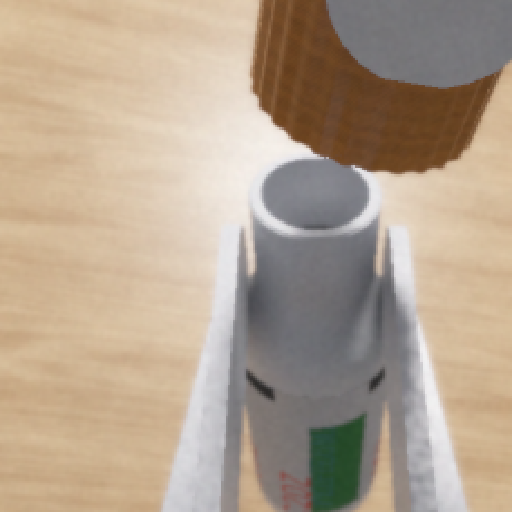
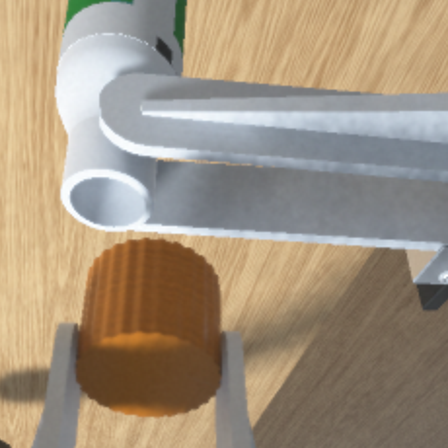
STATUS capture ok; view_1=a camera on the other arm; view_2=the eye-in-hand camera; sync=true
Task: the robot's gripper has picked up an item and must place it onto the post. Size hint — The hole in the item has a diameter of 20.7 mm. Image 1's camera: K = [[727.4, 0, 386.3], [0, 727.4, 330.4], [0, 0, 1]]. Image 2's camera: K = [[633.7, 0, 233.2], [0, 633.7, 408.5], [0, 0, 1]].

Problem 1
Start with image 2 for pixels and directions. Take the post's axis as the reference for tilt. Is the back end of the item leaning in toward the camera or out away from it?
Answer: toward
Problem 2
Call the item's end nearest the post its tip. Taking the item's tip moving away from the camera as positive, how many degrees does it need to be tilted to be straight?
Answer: -11°
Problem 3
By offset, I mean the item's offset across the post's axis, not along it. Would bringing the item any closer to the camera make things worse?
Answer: Yes
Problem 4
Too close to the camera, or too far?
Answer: Too close.
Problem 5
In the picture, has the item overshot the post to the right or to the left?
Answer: It has overshot to the right.
